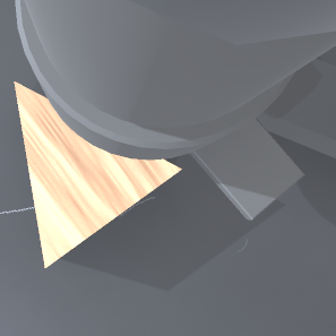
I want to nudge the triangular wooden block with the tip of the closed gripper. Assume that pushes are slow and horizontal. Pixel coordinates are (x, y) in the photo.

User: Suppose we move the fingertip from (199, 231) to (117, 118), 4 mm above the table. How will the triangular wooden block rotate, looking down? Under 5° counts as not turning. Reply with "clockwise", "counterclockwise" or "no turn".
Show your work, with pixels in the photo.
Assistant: In the photo, it goes mostly up.
The center of mass is at (82, 174).
The push's line passes right of the center of mass.
Pushing up, right of the center of mass, turns it counterclockwise.
Answer: counterclockwise
